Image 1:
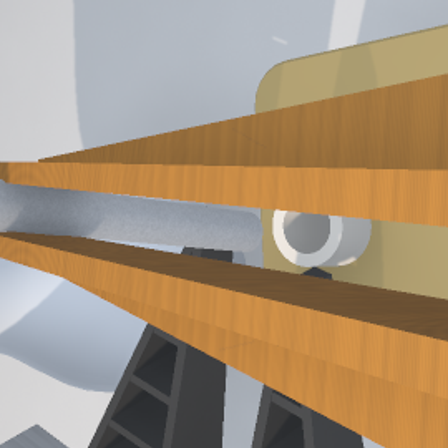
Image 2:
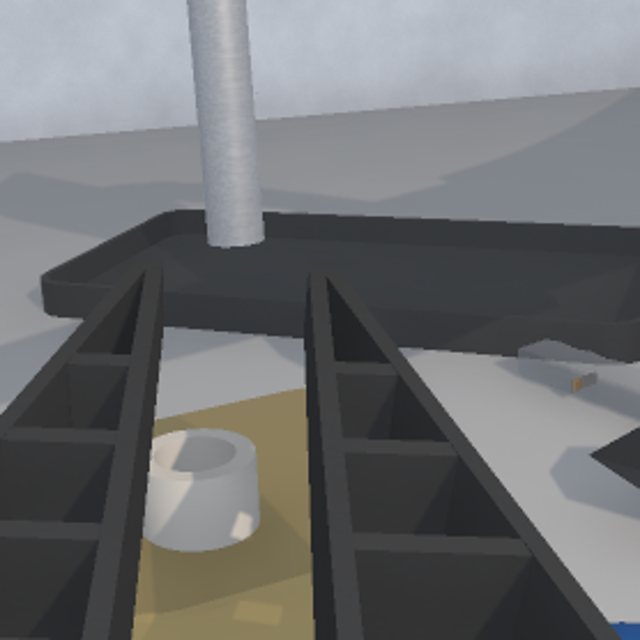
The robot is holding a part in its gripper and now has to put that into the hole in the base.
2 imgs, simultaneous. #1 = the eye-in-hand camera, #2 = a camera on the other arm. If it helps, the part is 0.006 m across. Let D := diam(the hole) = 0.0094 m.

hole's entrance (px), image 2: [194, 453]
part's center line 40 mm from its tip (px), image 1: [40, 209]
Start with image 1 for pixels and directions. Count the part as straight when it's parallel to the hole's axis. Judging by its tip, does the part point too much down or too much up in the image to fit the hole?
down
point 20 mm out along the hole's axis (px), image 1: [230, 225]
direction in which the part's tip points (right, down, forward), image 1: [0.77, 0.10, 0.62]
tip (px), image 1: [246, 231]
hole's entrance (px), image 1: [306, 226]
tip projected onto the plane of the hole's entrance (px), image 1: [338, 232]
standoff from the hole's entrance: 24 mm
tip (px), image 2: [236, 241]
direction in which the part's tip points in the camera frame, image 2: [0.09, 0.96, 0.27]
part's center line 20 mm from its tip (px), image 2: [220, 49]
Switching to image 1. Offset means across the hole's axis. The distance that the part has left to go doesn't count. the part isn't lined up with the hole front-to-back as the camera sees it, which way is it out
forward, toward the camera
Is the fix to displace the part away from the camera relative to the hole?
Yes
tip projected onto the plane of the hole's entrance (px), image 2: [249, 445]
